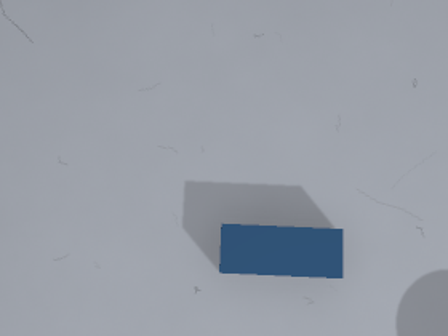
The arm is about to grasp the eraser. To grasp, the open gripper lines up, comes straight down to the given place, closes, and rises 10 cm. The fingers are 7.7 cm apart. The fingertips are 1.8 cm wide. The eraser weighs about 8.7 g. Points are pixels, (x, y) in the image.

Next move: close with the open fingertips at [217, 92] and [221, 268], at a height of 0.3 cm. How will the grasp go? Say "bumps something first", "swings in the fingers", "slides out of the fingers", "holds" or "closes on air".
bumps something first
